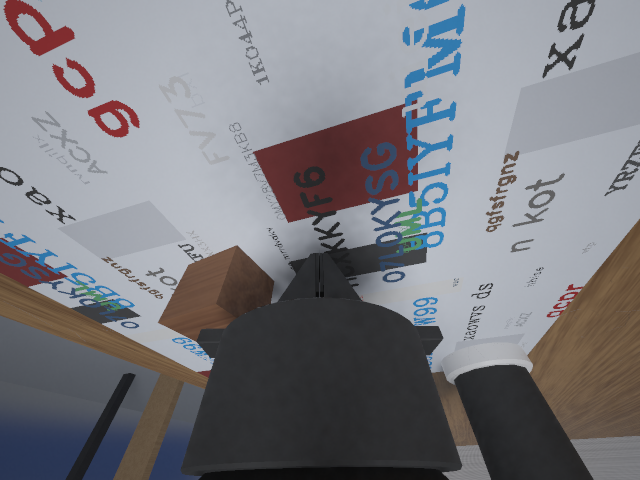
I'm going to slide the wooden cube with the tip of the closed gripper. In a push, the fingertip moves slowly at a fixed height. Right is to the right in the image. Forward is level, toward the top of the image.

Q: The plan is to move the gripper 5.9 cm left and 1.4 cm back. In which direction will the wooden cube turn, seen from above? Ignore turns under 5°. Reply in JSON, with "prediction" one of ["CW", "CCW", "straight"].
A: {"prediction": "CCW"}

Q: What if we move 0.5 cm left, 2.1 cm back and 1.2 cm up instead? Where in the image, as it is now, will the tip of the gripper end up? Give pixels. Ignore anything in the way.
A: (311, 293)

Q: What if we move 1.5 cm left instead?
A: (294, 255)
